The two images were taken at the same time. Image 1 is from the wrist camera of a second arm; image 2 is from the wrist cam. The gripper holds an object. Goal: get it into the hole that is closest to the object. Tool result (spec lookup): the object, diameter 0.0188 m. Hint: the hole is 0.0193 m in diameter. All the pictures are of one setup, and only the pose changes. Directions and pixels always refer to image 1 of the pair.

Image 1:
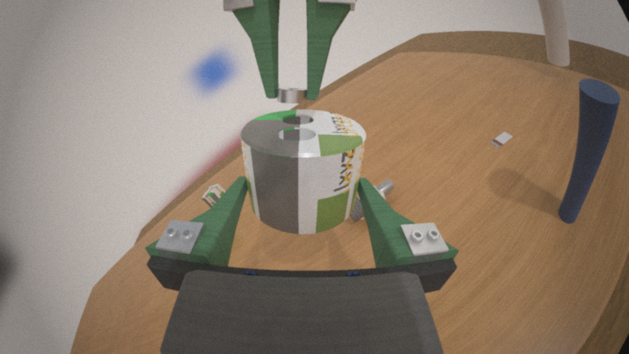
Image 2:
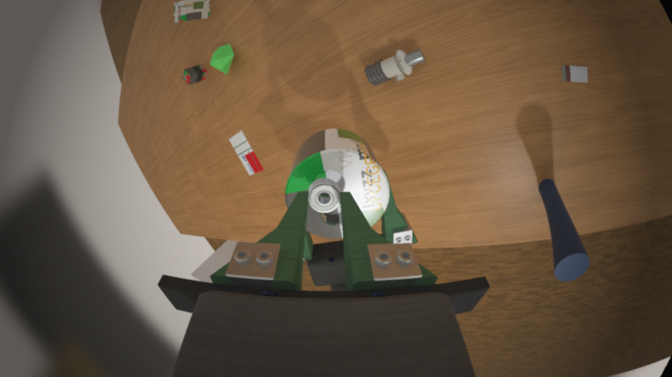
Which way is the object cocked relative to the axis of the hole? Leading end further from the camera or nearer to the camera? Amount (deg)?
nearer, 5.9°
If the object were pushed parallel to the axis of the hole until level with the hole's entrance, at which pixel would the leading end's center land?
(292, 118)

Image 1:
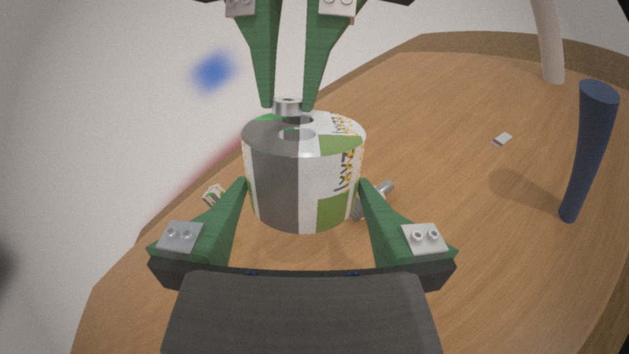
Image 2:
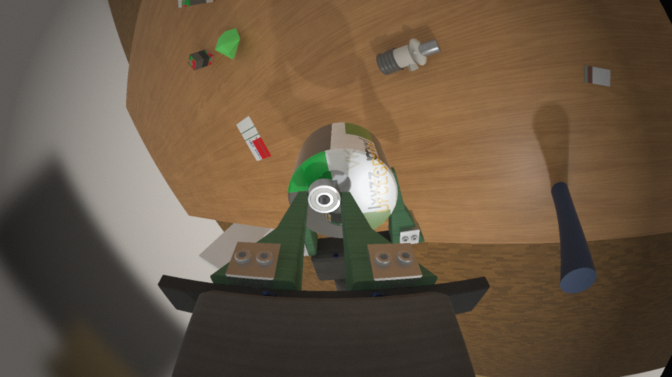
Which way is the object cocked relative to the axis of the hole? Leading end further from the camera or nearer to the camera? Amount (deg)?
nearer, 1.7°
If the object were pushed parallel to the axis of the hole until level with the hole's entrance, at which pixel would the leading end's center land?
(287, 119)

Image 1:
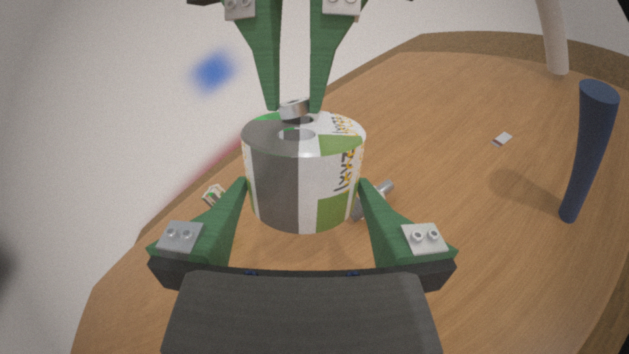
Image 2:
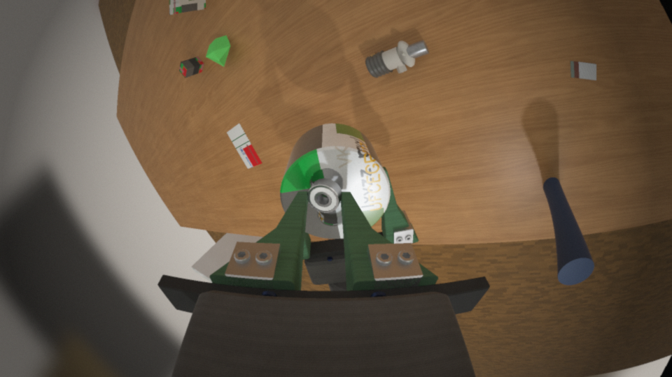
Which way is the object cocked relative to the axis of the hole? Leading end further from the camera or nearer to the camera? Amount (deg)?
nearer, 4.0°
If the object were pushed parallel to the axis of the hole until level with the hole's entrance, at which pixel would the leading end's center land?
(296, 120)
